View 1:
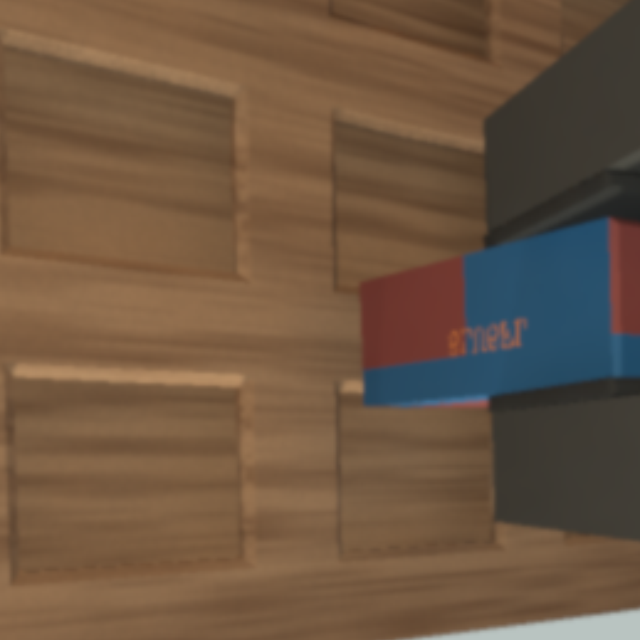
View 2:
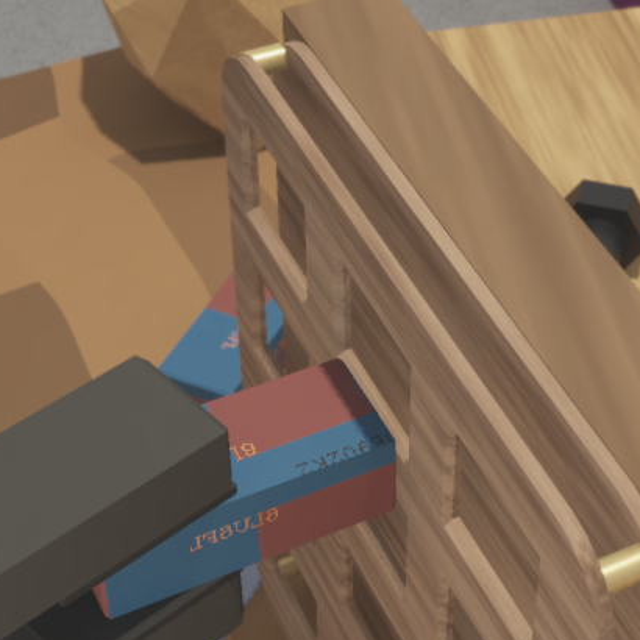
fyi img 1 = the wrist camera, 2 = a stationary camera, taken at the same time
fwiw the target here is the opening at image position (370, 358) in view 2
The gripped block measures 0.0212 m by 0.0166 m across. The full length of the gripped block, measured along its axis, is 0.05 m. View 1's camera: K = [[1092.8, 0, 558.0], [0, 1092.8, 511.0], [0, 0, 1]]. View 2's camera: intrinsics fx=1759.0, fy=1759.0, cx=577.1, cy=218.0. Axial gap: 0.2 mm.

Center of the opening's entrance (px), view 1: (427, 470)
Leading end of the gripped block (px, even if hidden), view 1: (425, 348)
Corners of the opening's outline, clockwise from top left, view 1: (343, 390), (499, 397), (500, 542), (346, 552)
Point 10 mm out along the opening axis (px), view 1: (469, 470)
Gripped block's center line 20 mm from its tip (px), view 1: (513, 334)
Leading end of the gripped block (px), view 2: (369, 431)
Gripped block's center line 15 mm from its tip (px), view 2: (285, 462)
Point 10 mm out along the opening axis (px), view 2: (312, 378)
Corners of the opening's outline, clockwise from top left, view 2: (336, 258), (407, 365), (405, 459), (337, 352)
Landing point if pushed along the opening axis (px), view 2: (371, 431)
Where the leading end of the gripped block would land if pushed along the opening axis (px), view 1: (424, 348)

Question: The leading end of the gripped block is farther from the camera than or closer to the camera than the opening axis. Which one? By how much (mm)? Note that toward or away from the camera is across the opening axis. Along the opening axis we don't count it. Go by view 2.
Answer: 13.0 mm farther

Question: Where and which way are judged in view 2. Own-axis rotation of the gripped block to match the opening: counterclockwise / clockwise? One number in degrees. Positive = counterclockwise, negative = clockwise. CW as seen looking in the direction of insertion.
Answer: -1

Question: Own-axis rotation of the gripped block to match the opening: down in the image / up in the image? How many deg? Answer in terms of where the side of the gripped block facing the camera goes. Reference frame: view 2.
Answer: 1° down

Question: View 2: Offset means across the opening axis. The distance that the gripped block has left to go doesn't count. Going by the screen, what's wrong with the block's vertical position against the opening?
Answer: It's low

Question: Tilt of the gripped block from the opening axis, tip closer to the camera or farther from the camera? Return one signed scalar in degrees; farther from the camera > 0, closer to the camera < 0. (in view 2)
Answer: 0
